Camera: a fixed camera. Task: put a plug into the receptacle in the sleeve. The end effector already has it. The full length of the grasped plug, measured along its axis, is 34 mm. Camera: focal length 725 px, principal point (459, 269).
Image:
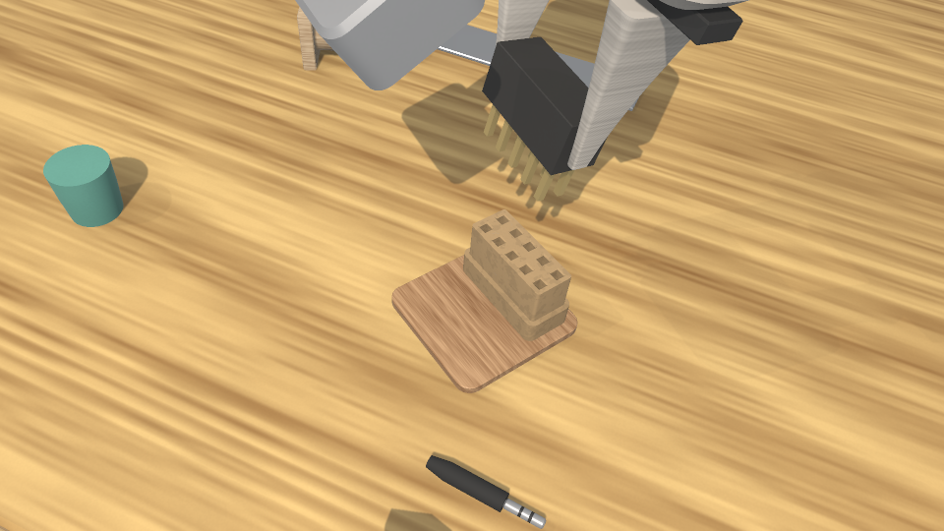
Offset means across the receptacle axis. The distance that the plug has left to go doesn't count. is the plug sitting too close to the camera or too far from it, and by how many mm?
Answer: too far from the camera, 5.9 mm
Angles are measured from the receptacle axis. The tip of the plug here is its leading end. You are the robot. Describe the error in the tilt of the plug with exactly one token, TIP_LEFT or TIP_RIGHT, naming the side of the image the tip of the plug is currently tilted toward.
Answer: TIP_LEFT
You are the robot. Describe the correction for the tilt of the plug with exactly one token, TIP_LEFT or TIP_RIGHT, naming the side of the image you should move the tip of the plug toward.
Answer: TIP_RIGHT
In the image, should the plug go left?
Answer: No
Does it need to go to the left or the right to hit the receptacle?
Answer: right
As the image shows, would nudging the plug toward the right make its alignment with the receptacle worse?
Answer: No
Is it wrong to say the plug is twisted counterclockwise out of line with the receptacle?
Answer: Yes
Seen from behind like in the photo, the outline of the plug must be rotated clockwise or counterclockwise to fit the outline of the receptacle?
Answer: counterclockwise
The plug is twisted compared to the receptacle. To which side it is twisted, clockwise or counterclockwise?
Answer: Clockwise
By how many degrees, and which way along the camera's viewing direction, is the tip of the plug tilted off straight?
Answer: 2° toward the camera
